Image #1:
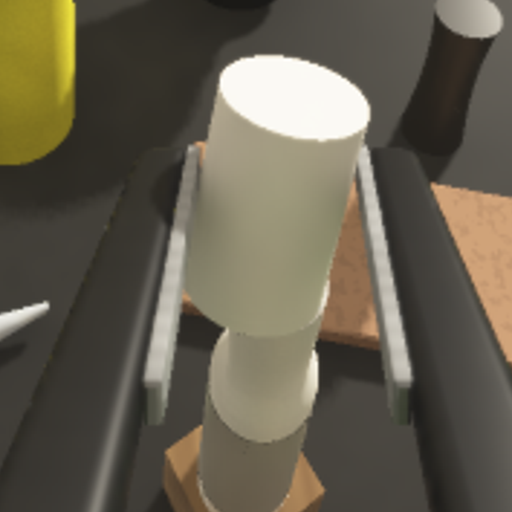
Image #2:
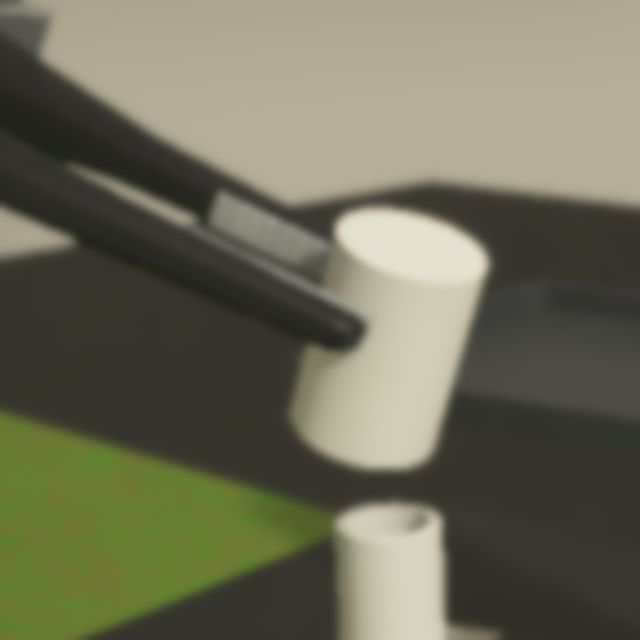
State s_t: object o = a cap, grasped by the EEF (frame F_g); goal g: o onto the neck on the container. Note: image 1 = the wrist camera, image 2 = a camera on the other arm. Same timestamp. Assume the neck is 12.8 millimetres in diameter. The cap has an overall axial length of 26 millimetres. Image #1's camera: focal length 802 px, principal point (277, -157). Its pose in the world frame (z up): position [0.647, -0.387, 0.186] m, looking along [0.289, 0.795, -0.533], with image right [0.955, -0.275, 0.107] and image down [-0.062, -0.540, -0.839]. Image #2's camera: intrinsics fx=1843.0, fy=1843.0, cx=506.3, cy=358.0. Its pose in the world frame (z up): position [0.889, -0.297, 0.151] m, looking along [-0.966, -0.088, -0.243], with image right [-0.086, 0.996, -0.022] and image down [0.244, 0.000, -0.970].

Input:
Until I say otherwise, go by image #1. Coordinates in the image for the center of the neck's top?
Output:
(282, 282)
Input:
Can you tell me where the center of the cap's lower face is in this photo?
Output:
(251, 279)
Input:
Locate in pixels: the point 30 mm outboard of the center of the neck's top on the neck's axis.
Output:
(310, 143)
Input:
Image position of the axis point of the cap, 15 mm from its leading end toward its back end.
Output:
(276, 174)
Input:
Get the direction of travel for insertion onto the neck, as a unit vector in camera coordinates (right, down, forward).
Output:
[-0.11, 0.84, 0.53]
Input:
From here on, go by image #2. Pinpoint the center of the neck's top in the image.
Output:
(387, 521)
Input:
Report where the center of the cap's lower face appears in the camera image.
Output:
(362, 429)
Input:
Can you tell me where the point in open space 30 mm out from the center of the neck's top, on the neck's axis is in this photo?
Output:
(378, 282)
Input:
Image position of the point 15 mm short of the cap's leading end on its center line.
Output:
(390, 325)
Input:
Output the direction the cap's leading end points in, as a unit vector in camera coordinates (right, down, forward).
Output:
[-0.26, 0.86, 0.44]
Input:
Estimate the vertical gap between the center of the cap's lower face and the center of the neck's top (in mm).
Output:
10.0
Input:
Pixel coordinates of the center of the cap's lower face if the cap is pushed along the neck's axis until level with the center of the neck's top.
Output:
(365, 504)
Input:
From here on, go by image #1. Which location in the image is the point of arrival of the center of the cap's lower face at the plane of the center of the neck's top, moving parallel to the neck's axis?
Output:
(245, 321)
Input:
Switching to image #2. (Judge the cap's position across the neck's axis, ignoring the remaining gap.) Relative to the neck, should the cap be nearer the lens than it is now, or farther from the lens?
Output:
Nearer
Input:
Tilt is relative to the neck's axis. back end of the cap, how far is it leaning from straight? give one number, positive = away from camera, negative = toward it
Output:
-15°
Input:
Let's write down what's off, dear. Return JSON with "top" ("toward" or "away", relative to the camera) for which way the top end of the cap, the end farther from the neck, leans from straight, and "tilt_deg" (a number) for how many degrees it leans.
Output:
{"top": "toward", "tilt_deg": 15}
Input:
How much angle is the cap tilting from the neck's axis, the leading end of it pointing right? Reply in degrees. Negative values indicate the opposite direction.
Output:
-15
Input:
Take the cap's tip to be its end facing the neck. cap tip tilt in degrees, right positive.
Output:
-15
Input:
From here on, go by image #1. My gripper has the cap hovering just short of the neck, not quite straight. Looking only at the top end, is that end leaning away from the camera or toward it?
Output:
Away from the camera.
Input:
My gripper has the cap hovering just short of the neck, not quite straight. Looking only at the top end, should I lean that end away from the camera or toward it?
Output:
Toward the camera.
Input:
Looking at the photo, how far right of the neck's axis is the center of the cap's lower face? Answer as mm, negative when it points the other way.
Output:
-4.0
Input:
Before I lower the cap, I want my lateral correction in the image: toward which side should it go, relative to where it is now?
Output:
The right.
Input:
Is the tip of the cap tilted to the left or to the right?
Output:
The tip is tilted to the left.
